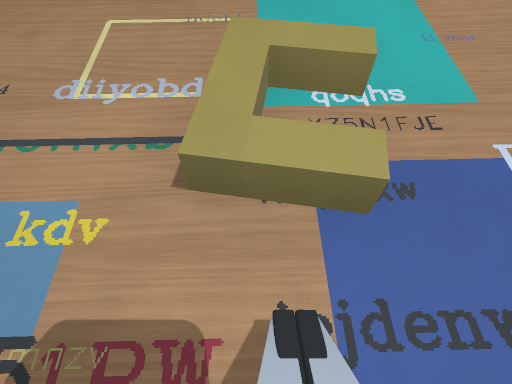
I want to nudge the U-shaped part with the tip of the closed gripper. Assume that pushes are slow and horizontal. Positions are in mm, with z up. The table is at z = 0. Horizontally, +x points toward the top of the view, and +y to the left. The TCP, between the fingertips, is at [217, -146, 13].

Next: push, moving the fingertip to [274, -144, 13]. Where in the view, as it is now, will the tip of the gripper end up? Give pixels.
[277, 157]

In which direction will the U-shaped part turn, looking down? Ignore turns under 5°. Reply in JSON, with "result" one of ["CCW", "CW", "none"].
{"result": "none"}
